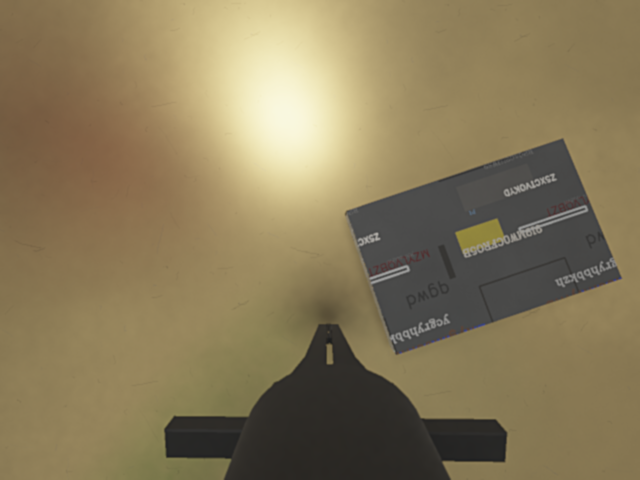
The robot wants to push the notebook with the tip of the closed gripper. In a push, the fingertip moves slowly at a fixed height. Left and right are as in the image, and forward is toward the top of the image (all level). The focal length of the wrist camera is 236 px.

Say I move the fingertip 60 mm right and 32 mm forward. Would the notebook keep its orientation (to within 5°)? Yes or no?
Yes

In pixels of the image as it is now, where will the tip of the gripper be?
(417, 278)

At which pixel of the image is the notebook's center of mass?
(475, 244)

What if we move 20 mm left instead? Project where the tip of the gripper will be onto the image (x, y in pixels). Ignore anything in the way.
(299, 326)

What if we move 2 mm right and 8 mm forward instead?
(331, 313)

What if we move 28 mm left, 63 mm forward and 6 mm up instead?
(285, 231)

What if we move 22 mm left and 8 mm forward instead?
(295, 314)

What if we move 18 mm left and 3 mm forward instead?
(302, 322)
